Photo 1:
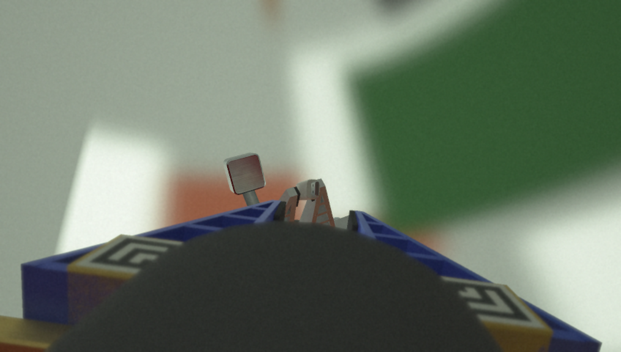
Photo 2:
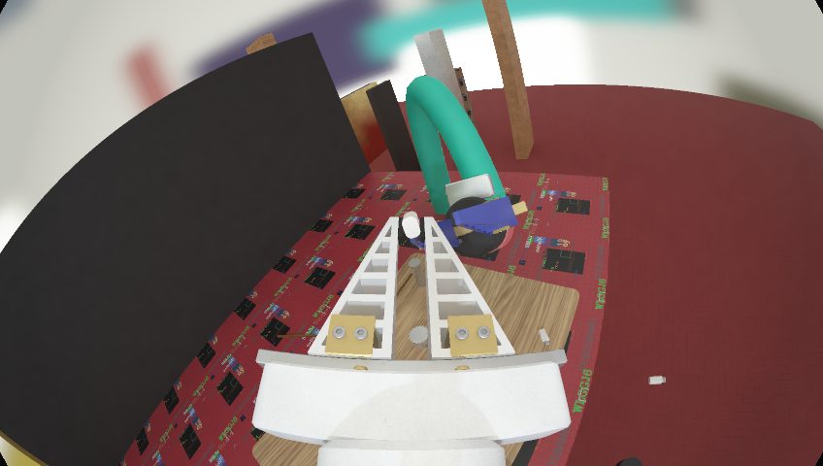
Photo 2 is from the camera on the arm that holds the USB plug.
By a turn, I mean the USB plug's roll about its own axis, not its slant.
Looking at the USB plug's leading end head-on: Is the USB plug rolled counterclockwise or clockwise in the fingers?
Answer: clockwise
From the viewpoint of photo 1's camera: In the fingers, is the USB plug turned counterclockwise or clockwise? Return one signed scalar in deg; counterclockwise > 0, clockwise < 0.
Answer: -19
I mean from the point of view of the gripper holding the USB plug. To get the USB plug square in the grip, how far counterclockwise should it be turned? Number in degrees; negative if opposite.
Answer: -19
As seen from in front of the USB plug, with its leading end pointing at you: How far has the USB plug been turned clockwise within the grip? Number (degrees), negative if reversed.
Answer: 19
